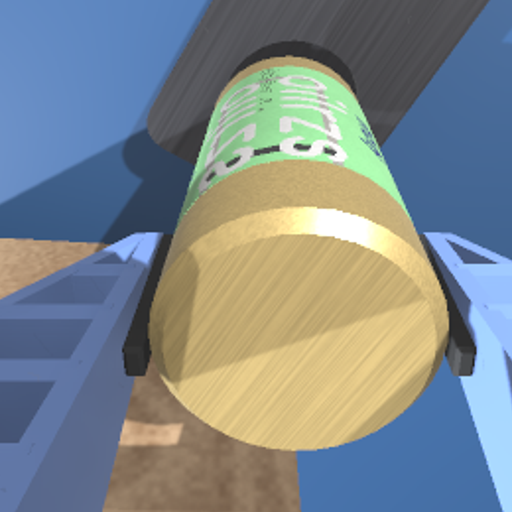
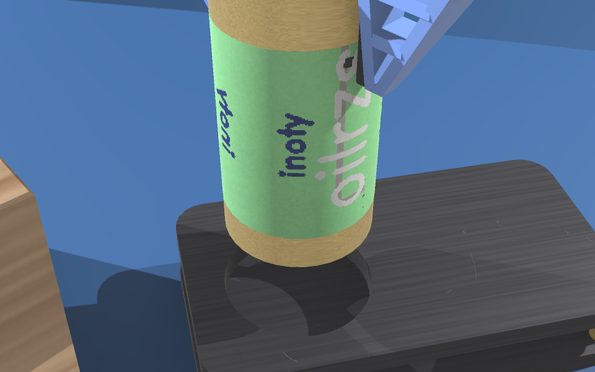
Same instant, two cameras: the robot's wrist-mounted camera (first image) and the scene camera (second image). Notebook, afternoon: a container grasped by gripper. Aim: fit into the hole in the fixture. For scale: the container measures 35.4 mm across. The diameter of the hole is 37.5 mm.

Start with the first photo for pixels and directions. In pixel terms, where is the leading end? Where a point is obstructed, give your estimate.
(287, 126)
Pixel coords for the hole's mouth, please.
(291, 109)
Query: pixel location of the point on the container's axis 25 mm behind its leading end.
(289, 173)
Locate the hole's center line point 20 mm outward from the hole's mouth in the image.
(297, 137)
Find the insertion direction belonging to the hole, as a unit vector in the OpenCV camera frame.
[-0.04, -0.34, 0.94]
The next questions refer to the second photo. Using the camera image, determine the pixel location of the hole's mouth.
(298, 277)
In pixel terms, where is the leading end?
(298, 220)
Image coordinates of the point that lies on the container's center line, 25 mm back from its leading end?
(298, 137)
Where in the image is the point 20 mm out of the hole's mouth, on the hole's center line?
(300, 220)
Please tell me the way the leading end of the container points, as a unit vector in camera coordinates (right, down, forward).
[0.00, 0.77, 0.64]
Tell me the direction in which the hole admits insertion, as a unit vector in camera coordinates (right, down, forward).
[-0.03, 0.75, 0.66]
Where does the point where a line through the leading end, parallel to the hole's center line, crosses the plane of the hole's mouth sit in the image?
(296, 269)
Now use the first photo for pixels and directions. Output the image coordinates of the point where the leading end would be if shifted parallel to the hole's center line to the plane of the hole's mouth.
(283, 103)
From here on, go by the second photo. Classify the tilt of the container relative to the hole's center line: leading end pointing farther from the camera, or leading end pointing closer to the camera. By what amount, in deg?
1 deg closer
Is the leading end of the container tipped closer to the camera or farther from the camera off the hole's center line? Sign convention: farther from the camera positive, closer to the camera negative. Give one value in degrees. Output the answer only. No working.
-1
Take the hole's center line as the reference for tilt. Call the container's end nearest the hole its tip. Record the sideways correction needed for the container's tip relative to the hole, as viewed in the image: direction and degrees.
Left, 2°
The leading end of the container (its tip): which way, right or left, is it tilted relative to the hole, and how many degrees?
Right, 2°
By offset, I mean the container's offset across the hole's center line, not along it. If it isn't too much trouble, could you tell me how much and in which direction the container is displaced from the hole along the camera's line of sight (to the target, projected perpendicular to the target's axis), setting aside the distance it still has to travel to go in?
2.8 mm away from the camera
